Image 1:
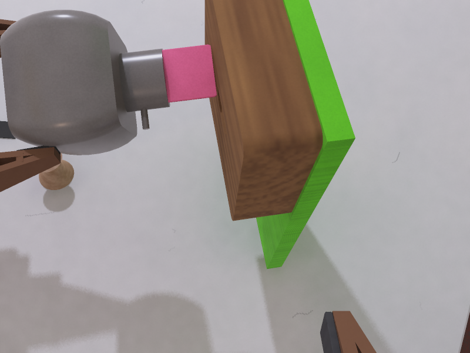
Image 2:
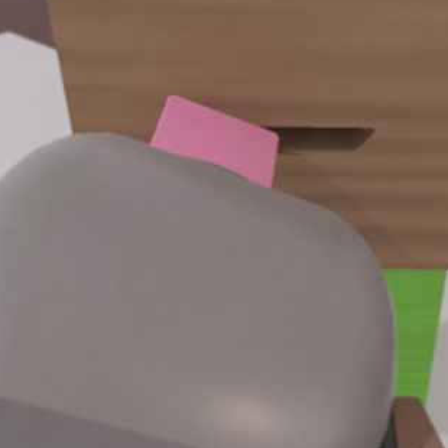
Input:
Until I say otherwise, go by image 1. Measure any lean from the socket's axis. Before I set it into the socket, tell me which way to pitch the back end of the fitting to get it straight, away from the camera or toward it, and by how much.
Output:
Toward the camera by 6°

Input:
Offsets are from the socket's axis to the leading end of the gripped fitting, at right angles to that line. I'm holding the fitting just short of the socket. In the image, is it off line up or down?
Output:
up

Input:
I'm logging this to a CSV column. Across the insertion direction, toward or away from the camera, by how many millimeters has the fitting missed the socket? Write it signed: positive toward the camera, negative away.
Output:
-9.0
